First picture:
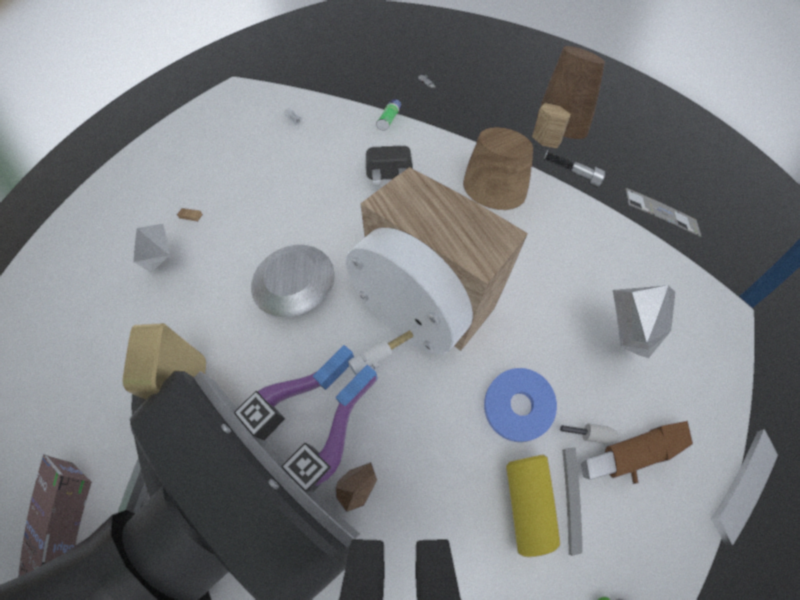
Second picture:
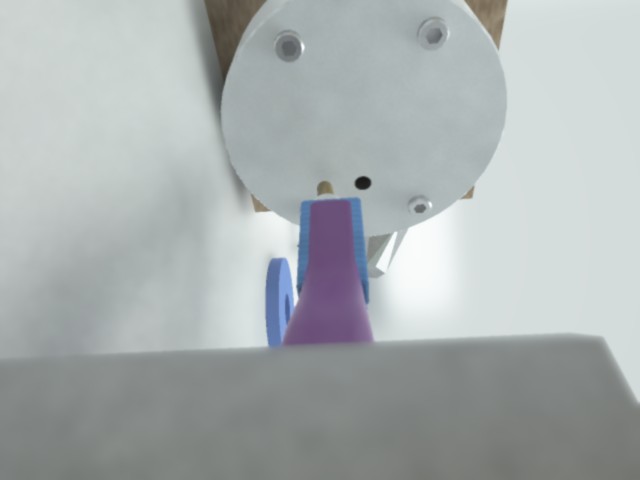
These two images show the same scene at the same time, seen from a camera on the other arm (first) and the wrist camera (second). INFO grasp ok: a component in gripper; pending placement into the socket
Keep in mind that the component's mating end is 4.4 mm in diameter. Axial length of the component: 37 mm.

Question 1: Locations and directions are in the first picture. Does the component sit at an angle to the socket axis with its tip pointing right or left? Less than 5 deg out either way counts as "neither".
Right
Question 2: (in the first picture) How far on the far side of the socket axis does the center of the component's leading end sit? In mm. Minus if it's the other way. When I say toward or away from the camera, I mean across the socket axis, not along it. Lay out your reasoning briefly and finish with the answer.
The first picture: tip at [411, 333], socket at [418, 322]
The second picture: tip at [324, 187], socket at [362, 183]
Let g be the gap along the axis, d the offset away from the first picture's camera, and s the offset to the right in the first picture
s ≈ 1.4 mm
In the first picture it looks 7.1 mm out along the axis: 0.93 g + 0.38 d = 7.1
In the second picture it looks -10.7 mm across the axis (right is positive): -0.94 d - 0.33 s = -10.7
Solving: g = 3.2 mm, d = 10.9 mm
Final answer: 10.9
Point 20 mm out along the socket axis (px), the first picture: [392, 349]
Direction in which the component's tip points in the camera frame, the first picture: [0.82, -0.45, 0.34]
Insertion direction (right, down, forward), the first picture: [0.65, -0.65, 0.39]
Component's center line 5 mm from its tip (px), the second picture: [325, 194]
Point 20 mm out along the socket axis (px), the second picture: [367, 229]
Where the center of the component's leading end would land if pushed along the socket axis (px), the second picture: [324, 181]
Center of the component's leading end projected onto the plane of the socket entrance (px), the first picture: [415, 329]
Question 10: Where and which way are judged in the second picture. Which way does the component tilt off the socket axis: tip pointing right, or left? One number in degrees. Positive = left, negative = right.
4
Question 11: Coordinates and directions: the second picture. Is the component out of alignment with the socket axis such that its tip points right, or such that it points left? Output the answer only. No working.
Left
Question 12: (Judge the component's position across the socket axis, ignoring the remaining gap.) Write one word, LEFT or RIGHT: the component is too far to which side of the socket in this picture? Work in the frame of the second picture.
LEFT
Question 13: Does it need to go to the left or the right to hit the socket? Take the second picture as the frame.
right
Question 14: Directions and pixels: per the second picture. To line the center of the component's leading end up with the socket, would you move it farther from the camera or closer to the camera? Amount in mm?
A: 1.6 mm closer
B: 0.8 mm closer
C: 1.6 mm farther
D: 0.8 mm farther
C
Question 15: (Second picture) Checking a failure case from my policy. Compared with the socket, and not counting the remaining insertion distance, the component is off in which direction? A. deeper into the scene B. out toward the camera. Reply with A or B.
B
